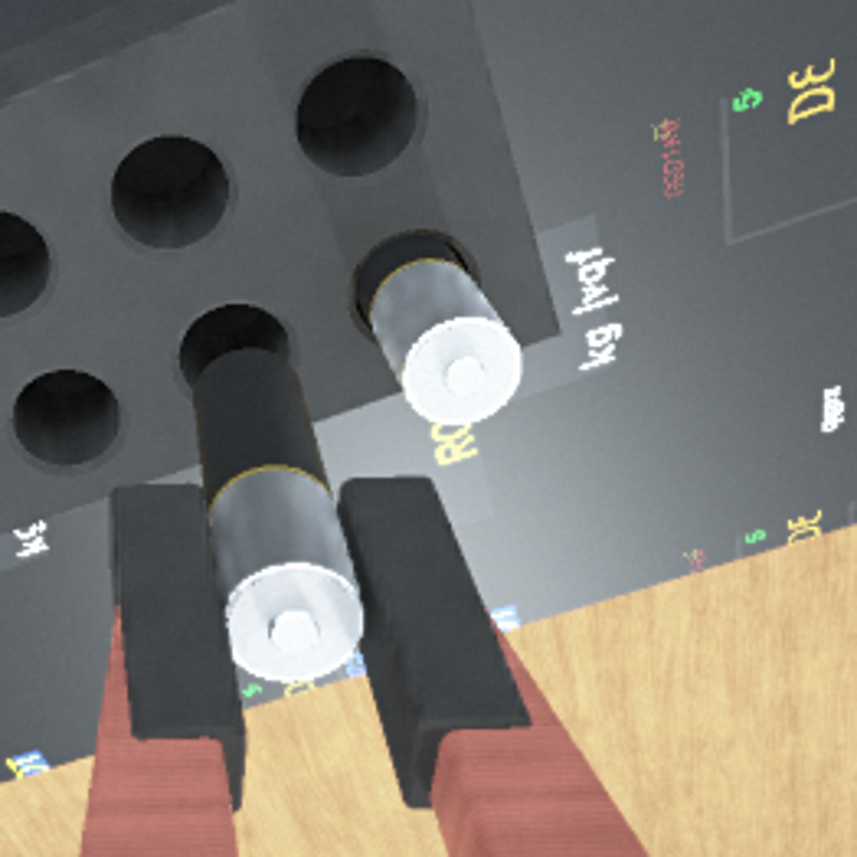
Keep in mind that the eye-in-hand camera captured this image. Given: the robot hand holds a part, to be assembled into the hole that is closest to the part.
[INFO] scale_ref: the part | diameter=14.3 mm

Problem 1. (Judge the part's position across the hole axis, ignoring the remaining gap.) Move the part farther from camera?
Yes
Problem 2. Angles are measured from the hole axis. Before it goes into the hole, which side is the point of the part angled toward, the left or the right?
It's angled toward the right.
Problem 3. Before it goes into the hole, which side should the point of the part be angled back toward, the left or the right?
It should be angled back toward the left.
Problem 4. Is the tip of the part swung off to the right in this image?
Yes.
